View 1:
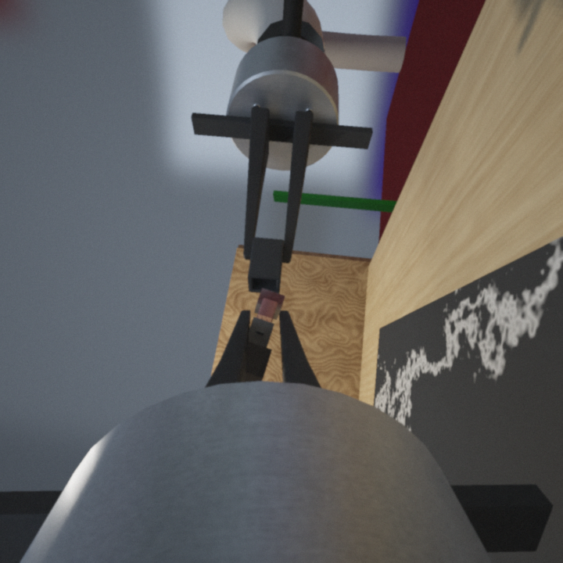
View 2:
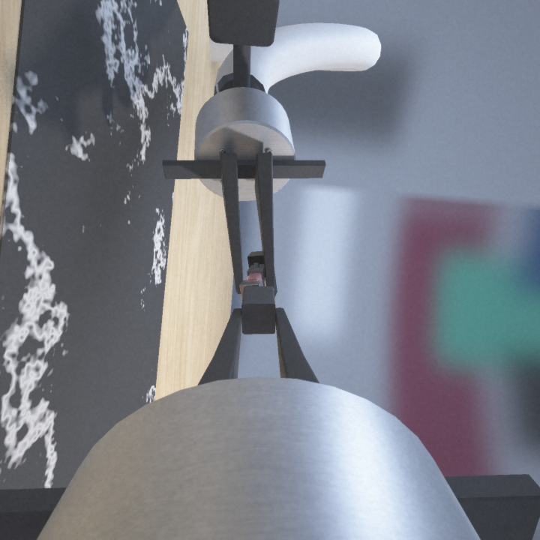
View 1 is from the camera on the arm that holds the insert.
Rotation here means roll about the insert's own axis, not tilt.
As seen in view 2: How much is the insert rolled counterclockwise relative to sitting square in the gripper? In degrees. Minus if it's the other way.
7.4

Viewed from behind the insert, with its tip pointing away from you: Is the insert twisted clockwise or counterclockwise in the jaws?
clockwise

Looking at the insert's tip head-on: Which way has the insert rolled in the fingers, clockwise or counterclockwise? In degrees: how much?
counterclockwise, 7.4 degrees
